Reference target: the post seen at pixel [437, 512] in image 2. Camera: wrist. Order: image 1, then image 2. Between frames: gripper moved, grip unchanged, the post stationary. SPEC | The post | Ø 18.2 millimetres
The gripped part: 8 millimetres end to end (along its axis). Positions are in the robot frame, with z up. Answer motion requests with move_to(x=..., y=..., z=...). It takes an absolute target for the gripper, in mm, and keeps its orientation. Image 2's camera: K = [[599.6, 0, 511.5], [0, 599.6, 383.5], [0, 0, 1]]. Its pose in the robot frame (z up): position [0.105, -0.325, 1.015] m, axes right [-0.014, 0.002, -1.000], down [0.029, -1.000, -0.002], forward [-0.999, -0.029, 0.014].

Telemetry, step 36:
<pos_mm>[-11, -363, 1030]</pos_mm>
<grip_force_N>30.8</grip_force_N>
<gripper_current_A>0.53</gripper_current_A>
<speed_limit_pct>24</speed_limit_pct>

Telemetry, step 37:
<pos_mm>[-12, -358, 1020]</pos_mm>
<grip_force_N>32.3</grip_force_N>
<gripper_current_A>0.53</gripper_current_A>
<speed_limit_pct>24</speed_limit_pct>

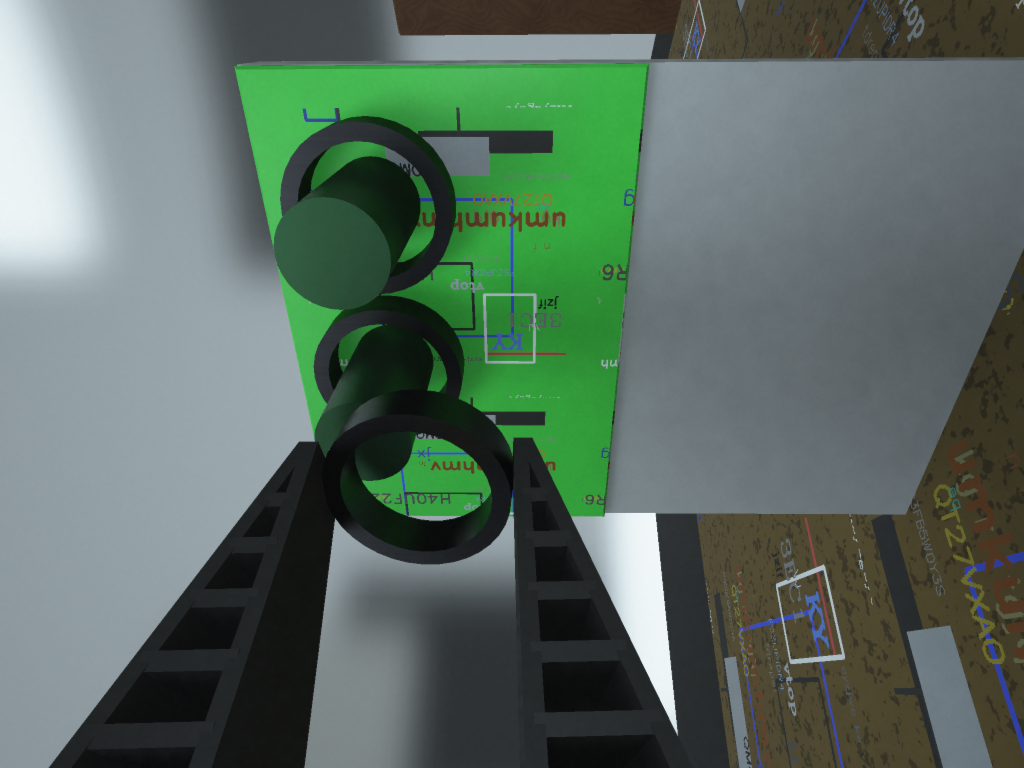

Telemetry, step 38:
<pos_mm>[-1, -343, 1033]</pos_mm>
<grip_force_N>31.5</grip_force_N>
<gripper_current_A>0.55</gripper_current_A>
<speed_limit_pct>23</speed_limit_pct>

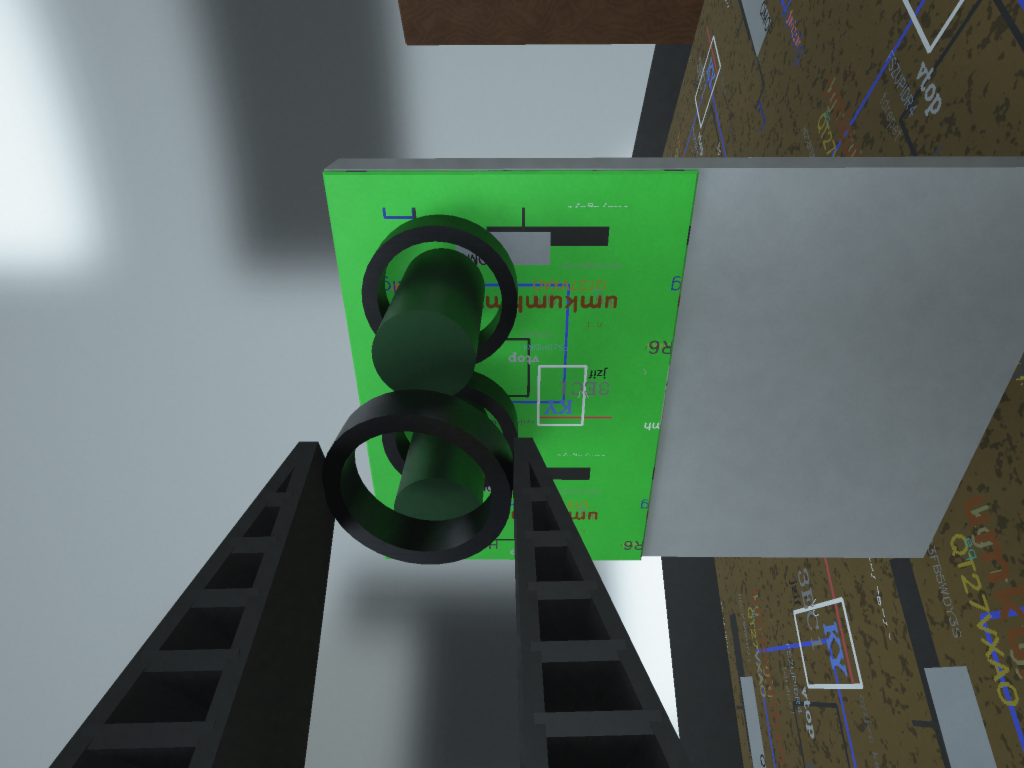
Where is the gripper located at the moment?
[-1, -343, 1033]
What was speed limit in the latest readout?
23%
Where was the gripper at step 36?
[-11, -363, 1030]
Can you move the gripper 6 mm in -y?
move_to(x=-1, y=-349, z=1033)
